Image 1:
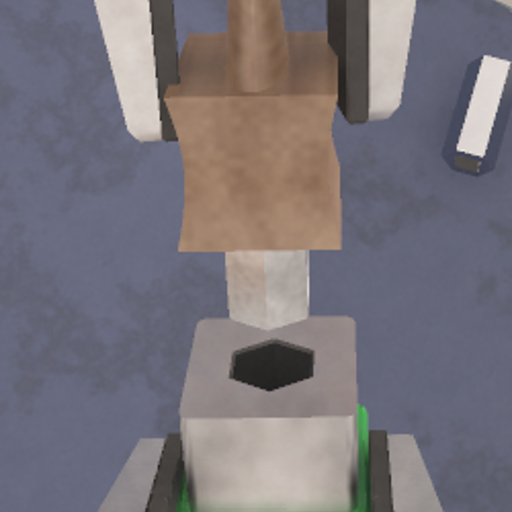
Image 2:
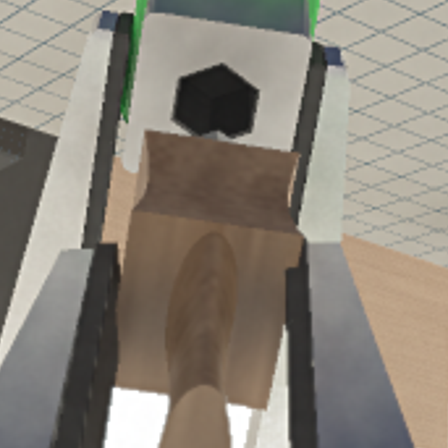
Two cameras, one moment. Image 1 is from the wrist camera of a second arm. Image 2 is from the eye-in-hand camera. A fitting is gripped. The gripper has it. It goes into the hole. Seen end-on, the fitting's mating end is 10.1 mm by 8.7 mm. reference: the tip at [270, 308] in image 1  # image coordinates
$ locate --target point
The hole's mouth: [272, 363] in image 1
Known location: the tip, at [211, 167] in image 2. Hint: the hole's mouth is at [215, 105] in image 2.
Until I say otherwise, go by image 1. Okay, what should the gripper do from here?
Move the fitting 3.1 mm away from the camera. Then guide it straight in.
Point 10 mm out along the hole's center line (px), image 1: [268, 291]
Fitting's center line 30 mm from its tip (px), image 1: [256, 50]
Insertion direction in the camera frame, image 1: [0.02, 0.89, 0.46]
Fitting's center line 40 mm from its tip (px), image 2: [196, 386]
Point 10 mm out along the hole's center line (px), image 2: [212, 144]
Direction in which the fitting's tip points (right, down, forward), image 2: [0.01, -0.38, 0.92]
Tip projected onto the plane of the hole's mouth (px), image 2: [214, 128]
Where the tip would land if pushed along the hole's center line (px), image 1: [273, 378]
